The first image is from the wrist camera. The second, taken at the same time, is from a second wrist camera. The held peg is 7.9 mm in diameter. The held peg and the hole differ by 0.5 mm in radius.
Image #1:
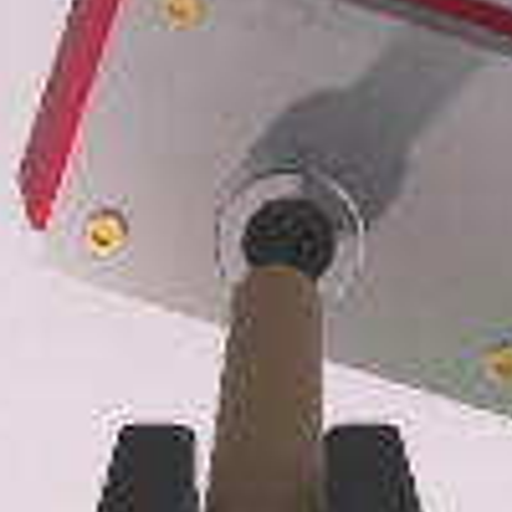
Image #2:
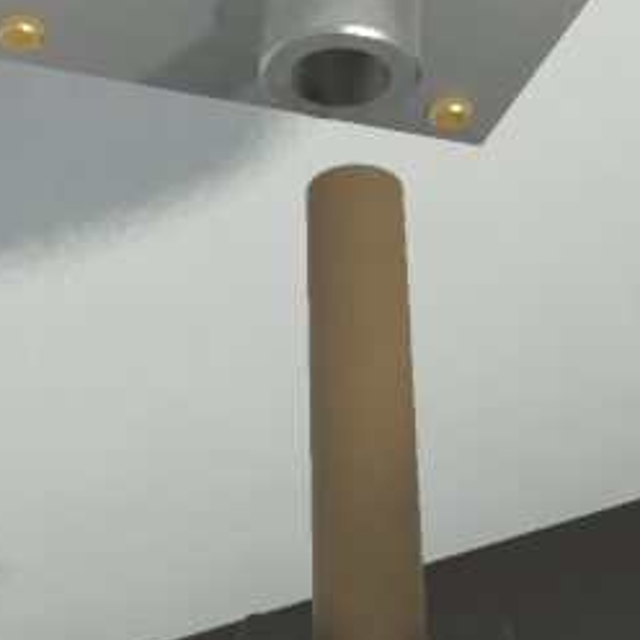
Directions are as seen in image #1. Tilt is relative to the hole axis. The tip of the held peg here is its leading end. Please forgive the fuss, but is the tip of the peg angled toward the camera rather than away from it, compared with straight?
Yes

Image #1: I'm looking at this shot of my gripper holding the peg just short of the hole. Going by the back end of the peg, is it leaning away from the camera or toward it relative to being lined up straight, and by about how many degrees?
Away from the camera, 3°

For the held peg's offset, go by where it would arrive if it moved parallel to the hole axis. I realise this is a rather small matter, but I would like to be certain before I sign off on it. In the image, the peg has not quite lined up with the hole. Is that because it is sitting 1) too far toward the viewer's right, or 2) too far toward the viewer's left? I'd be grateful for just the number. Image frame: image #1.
2

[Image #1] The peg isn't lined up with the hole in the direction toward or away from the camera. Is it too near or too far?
Too far

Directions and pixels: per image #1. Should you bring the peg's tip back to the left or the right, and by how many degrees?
The left, 2°

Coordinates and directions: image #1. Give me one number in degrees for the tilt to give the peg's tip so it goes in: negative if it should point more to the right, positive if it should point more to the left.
+2°

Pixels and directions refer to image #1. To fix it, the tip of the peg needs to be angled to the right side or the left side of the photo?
It needs to be angled to the left side.
